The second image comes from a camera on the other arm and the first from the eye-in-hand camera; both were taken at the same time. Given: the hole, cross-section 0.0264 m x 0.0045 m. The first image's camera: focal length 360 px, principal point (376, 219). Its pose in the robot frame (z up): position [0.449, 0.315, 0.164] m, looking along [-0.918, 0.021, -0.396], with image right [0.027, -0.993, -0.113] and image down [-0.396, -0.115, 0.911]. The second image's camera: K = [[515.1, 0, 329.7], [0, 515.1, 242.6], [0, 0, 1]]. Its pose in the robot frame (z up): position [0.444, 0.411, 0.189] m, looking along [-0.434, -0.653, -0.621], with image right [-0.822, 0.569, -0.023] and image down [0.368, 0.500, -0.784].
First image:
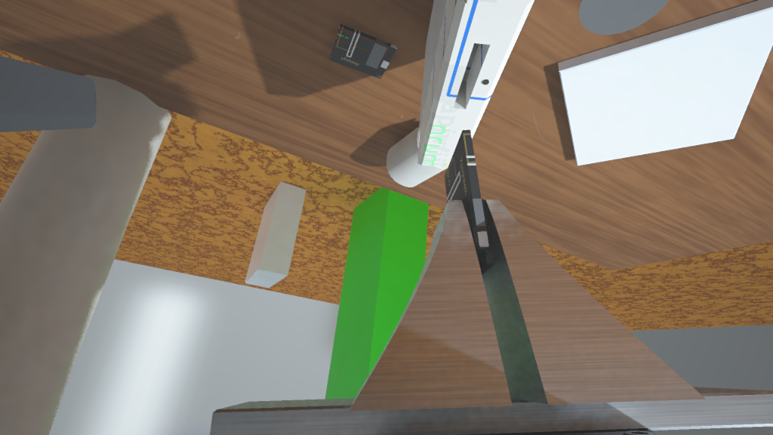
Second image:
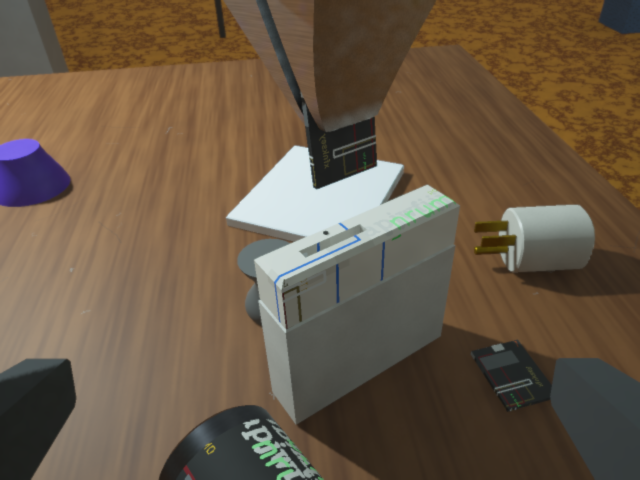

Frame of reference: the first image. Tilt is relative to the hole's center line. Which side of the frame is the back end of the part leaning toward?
Right

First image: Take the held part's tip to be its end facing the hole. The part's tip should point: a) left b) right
b

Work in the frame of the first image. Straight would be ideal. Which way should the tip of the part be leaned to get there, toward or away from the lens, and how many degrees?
Away from the lens, 2.1°

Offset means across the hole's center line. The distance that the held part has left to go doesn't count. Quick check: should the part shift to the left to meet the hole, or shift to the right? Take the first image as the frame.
It should shift to the right.

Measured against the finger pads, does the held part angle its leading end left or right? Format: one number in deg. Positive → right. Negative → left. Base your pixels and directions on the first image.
0.0

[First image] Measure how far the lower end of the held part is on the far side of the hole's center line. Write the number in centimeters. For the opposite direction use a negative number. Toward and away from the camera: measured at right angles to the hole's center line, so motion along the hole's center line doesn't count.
0.3

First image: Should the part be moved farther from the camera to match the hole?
No
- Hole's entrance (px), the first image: (469, 79)
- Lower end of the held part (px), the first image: (455, 155)
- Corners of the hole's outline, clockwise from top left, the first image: (474, 43), (490, 44), (465, 109), (452, 108)
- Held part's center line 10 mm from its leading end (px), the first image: (460, 185)
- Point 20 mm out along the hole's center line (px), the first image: (468, 132)
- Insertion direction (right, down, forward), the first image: [0.11, -0.91, 0.40]
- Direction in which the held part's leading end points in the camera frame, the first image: [-0.03, -0.92, 0.39]
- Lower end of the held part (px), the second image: (346, 177)
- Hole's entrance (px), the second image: (333, 240)
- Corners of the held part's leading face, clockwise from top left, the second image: (312, 188), (373, 165), (377, 166), (316, 190)
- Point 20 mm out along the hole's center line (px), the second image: (332, 192)
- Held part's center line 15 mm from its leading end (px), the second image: (342, 132)
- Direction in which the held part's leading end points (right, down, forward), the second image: [0.10, 0.85, 0.52]
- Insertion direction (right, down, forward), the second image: [0.02, 0.78, 0.62]
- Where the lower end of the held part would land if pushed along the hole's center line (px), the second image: (346, 240)
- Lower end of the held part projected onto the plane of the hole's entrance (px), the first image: (457, 87)

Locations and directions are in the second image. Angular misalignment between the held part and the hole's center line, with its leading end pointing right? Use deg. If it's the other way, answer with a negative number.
4.5

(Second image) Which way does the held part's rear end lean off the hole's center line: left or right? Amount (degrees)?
Left, 4.5°
